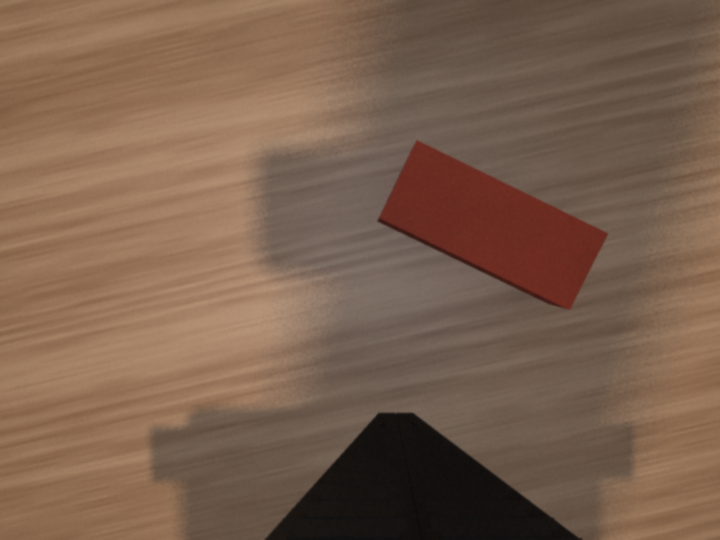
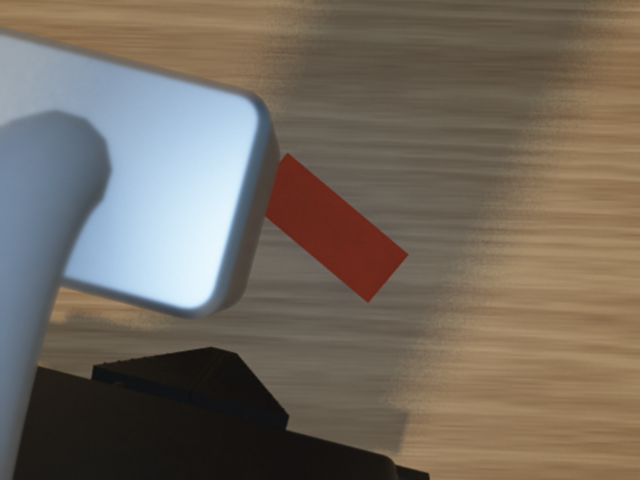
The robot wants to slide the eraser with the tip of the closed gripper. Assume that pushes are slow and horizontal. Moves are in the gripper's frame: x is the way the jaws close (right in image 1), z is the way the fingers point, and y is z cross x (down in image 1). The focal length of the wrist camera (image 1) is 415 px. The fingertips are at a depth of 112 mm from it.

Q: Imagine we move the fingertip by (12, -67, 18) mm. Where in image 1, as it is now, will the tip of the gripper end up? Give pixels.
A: (441, 162)

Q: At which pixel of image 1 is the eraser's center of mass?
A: (486, 227)

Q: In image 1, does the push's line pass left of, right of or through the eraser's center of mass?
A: Left of it

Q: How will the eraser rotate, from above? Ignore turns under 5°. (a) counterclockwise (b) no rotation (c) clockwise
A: c
